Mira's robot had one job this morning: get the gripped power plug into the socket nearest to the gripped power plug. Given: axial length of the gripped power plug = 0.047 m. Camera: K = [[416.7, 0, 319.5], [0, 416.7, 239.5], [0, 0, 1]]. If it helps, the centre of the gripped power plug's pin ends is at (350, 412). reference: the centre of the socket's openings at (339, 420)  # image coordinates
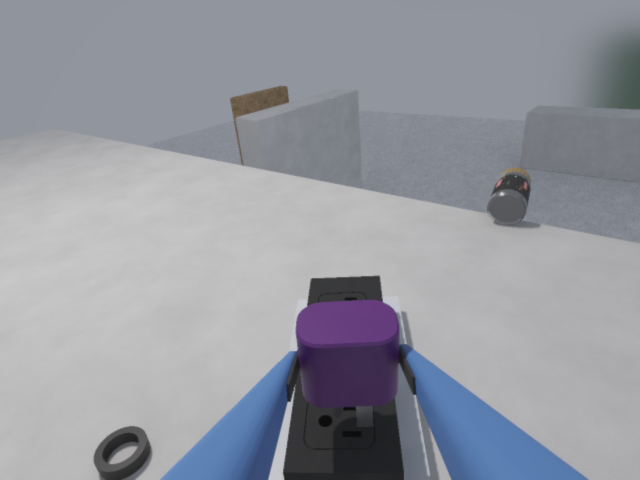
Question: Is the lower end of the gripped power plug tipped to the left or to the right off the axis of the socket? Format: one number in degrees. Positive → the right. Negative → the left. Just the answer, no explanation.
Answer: -1
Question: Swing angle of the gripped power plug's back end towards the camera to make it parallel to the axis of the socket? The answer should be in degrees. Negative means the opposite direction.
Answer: 0
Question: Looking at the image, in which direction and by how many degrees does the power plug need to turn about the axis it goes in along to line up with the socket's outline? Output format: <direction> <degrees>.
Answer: clockwise 3
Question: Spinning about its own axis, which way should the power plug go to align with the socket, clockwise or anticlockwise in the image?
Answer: It should go clockwise.
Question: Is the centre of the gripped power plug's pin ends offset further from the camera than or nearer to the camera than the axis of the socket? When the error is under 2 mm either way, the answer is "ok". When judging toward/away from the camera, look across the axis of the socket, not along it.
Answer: ok
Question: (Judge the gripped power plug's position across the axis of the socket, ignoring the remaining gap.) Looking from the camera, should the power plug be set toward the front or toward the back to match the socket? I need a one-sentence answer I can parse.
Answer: It should be set toward the back.
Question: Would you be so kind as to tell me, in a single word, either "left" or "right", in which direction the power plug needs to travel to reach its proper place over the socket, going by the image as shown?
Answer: left
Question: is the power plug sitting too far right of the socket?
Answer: yes
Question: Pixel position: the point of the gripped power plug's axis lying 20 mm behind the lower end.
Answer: (349, 376)
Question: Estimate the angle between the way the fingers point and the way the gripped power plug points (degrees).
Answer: 65
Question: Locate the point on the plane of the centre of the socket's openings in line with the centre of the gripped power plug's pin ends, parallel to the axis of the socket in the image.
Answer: (351, 422)
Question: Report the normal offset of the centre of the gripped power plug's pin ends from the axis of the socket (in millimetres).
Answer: 5
